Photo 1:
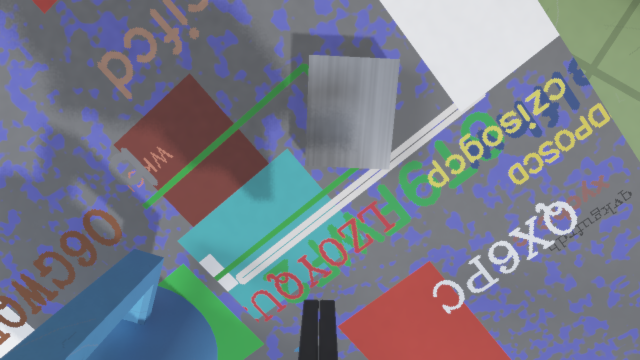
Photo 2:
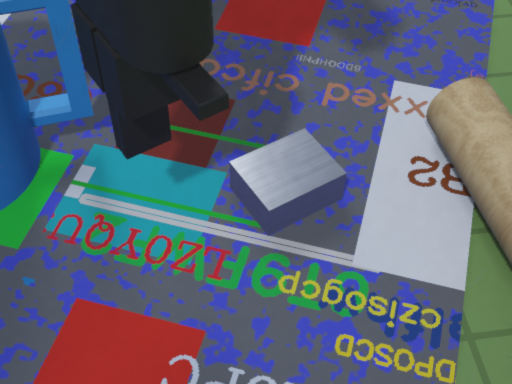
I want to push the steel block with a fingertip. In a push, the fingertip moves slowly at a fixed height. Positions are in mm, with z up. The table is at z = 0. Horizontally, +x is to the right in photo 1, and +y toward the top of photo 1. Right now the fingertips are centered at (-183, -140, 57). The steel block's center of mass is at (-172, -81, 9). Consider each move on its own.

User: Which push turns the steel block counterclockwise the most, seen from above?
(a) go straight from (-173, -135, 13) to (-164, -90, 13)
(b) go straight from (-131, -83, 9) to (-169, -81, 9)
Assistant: (a)
